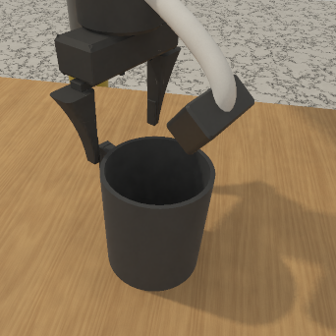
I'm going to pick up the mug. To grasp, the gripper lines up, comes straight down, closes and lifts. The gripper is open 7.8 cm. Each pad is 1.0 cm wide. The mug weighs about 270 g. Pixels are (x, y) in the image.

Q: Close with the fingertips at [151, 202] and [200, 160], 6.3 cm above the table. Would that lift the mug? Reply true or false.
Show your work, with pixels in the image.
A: Way in: clear.
The fingers overlap it by 4.0 cm from their tips.
Width at the pads: 0.4 cm
Once gripped, the pads press on it head-on.
Weight: about 270 g
Center of mass: [149, 217], 4.0 cm horizontally from the middle of where it's gripped
The pads can hold that.
Answer: true
